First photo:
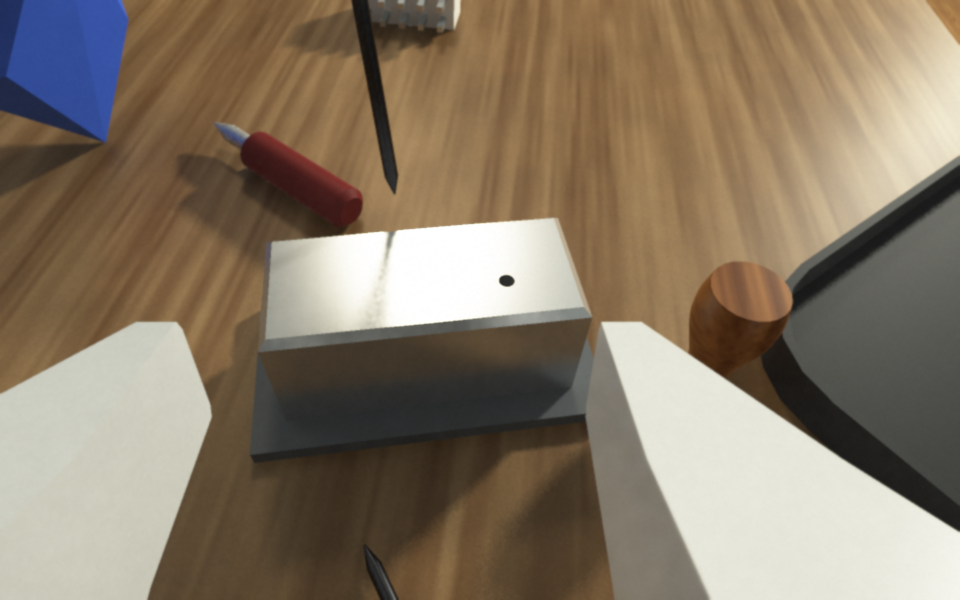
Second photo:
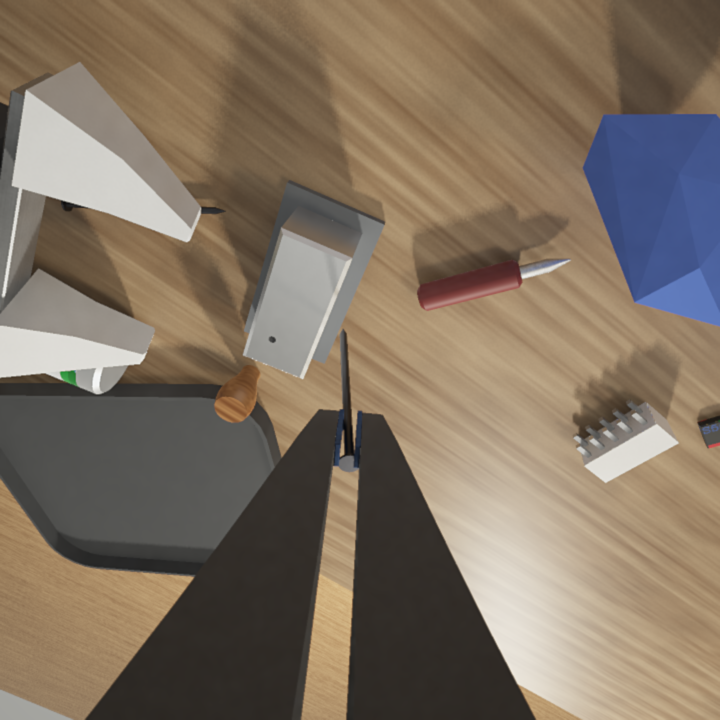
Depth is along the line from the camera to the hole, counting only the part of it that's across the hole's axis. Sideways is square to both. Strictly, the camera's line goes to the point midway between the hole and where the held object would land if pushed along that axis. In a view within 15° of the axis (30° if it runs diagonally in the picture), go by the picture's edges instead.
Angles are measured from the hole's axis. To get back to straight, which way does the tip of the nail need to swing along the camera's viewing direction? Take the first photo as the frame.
Away from the camera

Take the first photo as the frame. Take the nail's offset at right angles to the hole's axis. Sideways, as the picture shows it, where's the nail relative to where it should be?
Too far left

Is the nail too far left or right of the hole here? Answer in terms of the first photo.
left

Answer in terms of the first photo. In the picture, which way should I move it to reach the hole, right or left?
right

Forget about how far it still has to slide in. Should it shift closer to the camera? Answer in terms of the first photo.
Yes

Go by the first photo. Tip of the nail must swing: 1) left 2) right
1

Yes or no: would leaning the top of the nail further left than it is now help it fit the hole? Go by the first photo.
no

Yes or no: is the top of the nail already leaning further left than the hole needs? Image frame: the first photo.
yes
